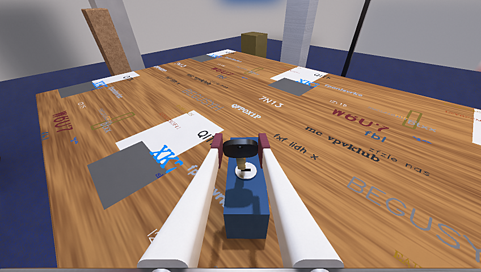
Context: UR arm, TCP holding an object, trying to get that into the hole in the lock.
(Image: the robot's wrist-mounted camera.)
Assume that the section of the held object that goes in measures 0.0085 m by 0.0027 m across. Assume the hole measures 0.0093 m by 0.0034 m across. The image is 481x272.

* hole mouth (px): (245, 170)
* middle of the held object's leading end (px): (242, 168)
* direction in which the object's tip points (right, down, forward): [0.04, 0.47, 0.88]
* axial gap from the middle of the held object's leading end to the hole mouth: 2.3 mm
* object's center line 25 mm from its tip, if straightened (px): (242, 148)
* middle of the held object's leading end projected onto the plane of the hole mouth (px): (242, 170)
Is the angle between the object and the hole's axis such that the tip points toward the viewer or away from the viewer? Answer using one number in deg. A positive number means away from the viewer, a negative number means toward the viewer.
24
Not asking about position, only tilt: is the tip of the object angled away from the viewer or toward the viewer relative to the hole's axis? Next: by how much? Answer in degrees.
24° away
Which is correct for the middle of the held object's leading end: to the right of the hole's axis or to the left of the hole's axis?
left
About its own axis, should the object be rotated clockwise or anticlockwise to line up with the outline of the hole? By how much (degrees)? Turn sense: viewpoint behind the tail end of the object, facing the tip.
Can't tell exactly from this view: probably between 16° clockwise and 18° anticlockwise. I'd look again from closer, or from another side.
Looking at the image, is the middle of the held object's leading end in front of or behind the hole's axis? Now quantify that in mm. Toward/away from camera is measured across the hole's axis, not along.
0.2 mm in front
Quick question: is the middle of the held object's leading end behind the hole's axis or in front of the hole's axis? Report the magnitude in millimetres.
0.2 mm in front
